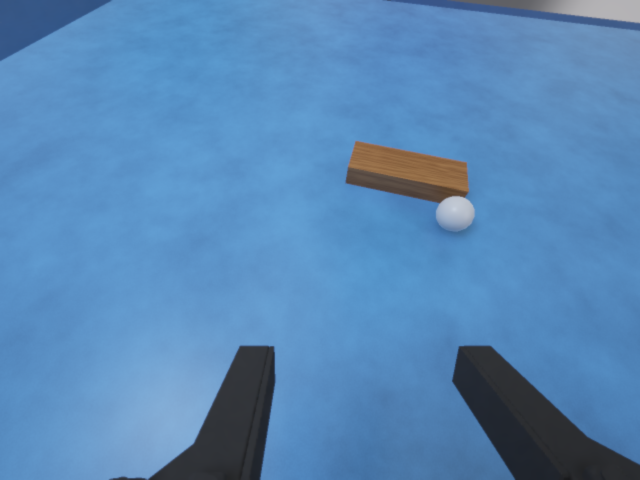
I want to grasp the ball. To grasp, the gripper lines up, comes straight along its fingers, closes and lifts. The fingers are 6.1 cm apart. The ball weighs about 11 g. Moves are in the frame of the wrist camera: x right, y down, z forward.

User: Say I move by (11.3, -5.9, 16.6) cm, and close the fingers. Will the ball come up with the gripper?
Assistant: Yes

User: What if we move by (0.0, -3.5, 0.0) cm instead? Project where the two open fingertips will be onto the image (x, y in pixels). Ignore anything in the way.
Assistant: (275, 260) and (454, 262)

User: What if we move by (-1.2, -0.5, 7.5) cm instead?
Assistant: (274, 300) and (374, 301)

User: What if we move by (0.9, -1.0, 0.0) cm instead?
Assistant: (301, 332) and (479, 333)

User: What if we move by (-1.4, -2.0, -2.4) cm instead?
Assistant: (202, 326) and (445, 326)

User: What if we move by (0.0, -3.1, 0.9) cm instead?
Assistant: (279, 268) and (443, 270)

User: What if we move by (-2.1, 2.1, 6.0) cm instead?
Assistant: (254, 353) and (364, 353)

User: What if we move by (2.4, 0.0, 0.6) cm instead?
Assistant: (344, 355) and (511, 355)

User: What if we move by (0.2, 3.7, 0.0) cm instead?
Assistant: (280, 476) and (459, 472)
